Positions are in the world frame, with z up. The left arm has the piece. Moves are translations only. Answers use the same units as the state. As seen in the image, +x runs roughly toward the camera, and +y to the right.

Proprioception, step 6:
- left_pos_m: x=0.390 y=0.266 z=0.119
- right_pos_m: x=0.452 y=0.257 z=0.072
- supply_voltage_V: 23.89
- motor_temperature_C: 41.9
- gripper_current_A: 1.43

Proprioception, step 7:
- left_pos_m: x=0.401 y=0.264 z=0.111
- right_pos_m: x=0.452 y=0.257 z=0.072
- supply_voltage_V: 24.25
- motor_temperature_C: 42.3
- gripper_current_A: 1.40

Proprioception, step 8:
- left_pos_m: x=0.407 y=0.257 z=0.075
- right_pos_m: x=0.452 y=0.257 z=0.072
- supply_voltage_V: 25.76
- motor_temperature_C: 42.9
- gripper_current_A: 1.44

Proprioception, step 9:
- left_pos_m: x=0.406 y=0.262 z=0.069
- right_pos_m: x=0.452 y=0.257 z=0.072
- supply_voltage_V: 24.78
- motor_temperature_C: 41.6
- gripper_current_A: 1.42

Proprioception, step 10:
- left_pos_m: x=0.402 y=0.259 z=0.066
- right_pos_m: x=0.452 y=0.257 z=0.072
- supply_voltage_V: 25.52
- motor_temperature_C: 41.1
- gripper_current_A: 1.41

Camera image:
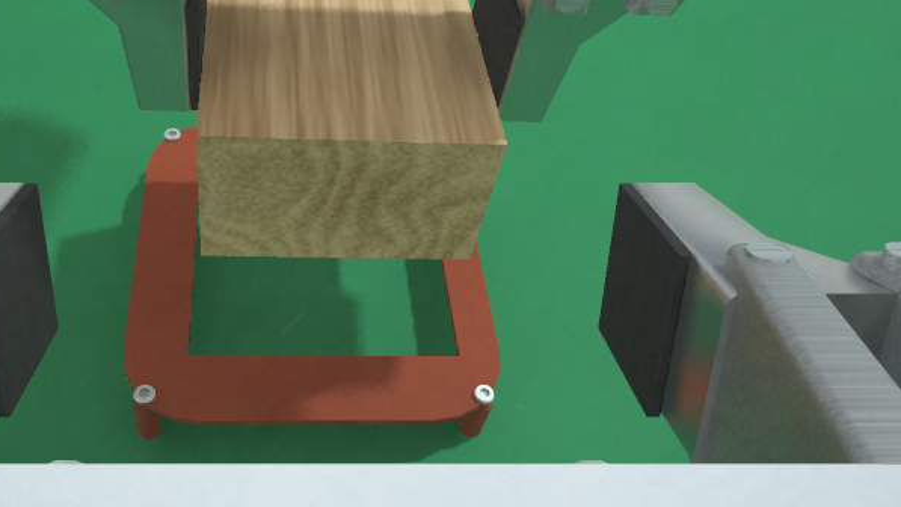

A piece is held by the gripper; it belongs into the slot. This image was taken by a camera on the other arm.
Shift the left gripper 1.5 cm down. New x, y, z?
x=0.402 y=0.259 z=0.051
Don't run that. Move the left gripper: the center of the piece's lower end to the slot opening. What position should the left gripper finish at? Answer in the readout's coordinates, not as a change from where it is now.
x=0.402 y=0.259 z=0.037
